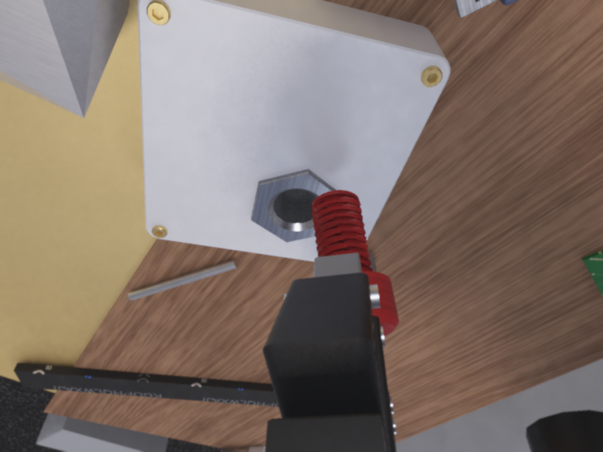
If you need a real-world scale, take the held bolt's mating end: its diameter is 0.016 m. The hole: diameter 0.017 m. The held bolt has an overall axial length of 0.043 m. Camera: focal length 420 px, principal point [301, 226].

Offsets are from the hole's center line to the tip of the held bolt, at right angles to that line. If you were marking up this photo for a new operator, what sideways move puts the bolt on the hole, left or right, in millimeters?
Left, 13.3 mm
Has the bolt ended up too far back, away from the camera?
No
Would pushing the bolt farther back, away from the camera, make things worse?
No
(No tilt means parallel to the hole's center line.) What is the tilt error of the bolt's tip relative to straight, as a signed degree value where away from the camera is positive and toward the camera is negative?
-16°
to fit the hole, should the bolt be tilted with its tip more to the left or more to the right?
right
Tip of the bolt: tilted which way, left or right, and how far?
4° to the left
